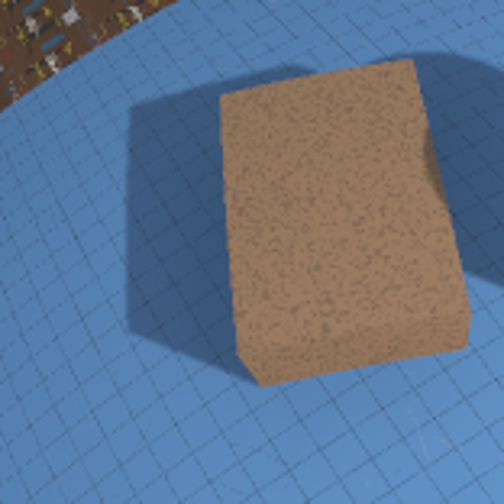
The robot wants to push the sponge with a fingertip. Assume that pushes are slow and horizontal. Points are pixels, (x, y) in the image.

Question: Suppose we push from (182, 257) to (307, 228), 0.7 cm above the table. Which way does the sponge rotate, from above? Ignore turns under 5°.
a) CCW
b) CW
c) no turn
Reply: c
